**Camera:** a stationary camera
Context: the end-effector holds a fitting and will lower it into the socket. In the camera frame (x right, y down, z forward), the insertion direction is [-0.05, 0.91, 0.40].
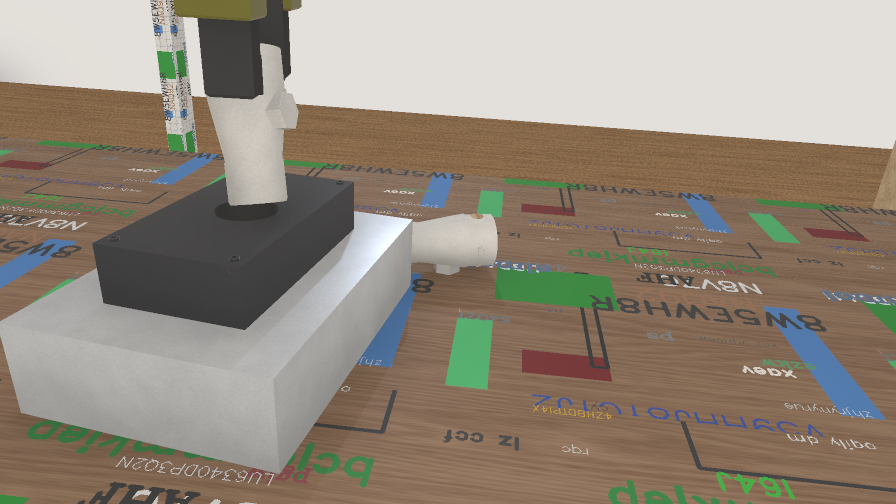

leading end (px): (258, 203)
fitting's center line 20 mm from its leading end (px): (253, 157)
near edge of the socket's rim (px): (247, 221)
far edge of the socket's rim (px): (246, 199)
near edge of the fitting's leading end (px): (258, 203)
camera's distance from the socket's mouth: 30.7 cm
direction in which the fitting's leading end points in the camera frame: [0.07, 0.99, 0.13]
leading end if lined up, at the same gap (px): (245, 197)
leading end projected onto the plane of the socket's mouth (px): (259, 215)

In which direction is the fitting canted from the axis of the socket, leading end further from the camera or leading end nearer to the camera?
nearer

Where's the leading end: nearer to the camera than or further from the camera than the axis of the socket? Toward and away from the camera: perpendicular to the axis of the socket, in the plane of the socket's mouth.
nearer

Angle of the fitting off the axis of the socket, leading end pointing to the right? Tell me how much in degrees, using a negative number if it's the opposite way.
+2
